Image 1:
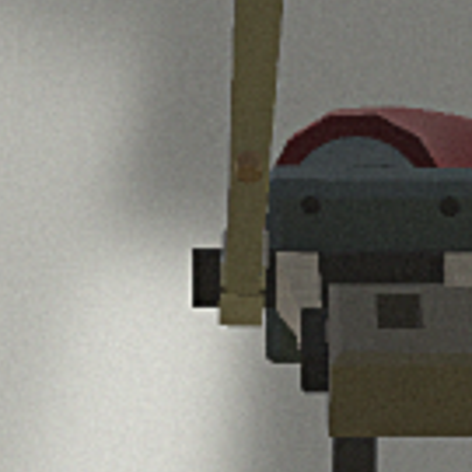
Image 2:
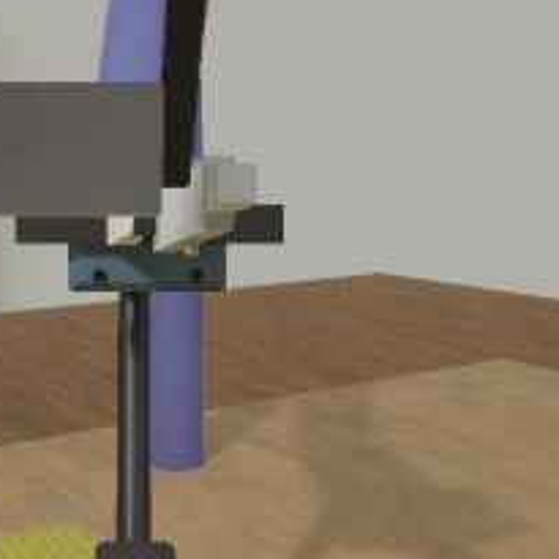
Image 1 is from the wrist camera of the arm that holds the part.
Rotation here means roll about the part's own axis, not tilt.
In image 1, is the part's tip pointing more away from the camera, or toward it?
away
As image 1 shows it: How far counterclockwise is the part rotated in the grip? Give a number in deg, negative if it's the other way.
0
